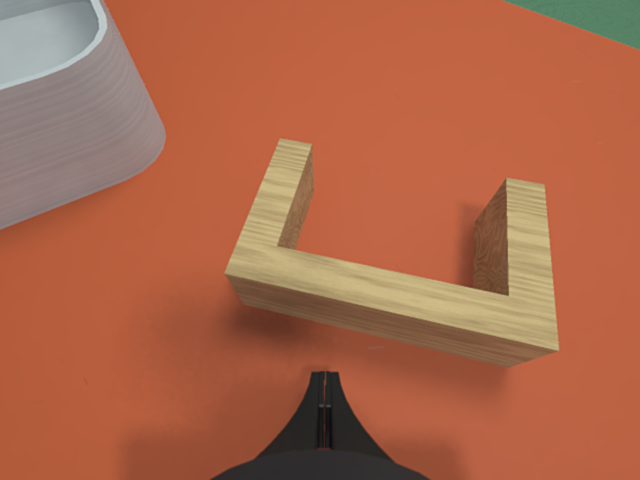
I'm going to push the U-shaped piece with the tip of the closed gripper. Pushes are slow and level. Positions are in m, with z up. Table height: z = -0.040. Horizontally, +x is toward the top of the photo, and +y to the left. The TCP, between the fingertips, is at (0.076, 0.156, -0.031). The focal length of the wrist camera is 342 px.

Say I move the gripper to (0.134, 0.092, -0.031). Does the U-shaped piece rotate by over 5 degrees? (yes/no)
yes

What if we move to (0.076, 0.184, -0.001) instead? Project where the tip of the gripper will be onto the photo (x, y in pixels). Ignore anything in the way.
(227, 379)
